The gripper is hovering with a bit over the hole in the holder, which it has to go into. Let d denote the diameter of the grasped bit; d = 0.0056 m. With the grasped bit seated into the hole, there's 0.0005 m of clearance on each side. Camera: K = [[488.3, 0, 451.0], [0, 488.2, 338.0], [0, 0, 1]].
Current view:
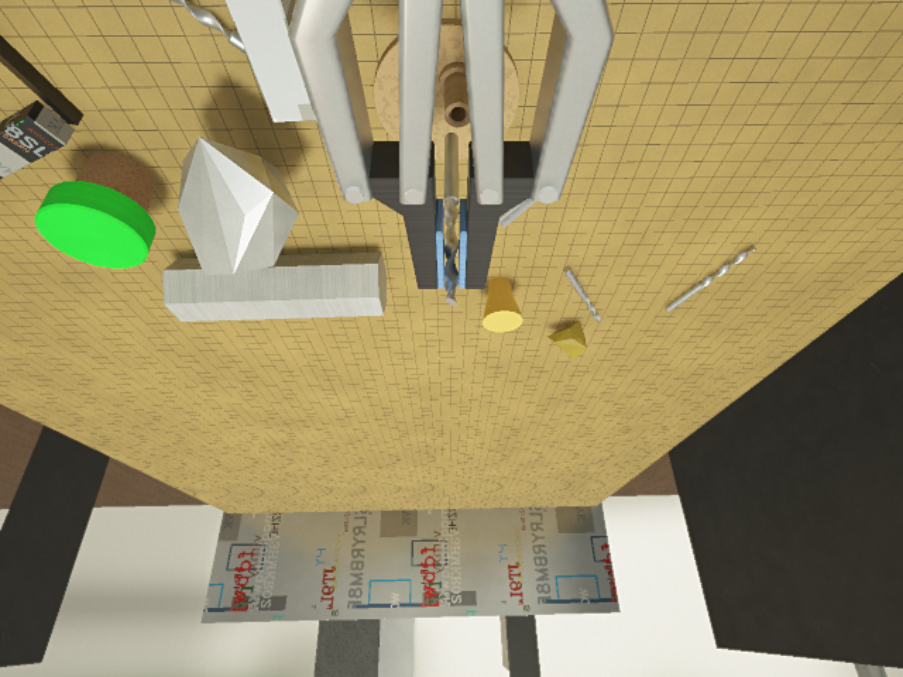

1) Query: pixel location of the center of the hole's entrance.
(458, 115)
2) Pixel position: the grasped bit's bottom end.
(451, 137)
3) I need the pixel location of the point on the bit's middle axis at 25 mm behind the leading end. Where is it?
(451, 183)
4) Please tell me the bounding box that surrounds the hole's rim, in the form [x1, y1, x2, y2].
[450, 107, 466, 122]
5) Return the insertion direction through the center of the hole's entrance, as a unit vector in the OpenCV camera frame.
[-0.02, -0.87, 0.50]
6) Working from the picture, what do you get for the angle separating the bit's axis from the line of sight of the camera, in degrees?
39
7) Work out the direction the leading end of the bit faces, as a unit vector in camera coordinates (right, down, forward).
[0.00, -0.88, 0.48]
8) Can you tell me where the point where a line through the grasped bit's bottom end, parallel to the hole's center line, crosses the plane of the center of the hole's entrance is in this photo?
(450, 118)
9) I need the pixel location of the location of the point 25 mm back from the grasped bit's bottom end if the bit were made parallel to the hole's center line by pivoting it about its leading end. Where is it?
(452, 182)
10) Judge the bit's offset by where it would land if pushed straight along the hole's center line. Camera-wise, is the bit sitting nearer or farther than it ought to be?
farther
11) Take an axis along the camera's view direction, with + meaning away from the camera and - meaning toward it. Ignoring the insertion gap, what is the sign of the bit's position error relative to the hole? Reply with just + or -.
+
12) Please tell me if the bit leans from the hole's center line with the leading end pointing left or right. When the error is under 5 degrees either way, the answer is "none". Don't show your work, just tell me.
none
